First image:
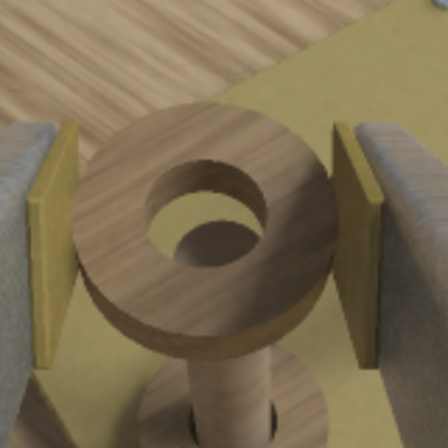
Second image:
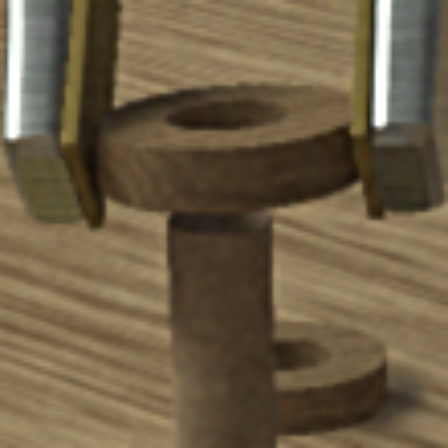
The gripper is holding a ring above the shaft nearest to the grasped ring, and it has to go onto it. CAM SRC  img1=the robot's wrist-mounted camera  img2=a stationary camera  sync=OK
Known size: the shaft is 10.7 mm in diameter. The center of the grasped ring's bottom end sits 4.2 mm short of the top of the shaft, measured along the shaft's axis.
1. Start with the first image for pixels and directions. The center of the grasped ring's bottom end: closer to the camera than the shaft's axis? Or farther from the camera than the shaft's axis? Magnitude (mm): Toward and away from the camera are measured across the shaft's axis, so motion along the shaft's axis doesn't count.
Farther, 0.2 mm

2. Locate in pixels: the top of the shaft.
(220,262)

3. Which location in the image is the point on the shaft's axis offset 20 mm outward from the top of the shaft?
(213,161)

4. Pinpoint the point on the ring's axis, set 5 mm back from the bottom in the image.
(205,220)

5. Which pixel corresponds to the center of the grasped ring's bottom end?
(205,243)

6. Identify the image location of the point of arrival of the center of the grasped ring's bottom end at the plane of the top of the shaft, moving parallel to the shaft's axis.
(207,262)

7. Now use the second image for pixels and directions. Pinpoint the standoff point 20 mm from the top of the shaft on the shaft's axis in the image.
(213,27)

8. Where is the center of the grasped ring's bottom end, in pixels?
(232,179)

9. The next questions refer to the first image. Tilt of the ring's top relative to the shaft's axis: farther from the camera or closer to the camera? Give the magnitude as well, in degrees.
Closer, 2 degrees

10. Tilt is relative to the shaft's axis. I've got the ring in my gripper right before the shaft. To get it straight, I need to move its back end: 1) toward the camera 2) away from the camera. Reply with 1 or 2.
2

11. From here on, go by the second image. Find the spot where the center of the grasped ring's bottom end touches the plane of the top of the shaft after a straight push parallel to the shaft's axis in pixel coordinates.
(233,219)

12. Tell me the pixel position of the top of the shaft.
(219,219)

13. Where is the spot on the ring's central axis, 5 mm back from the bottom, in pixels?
(229,131)

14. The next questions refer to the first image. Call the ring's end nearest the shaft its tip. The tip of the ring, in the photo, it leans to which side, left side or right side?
left

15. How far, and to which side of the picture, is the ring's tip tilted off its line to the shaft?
3° to the left
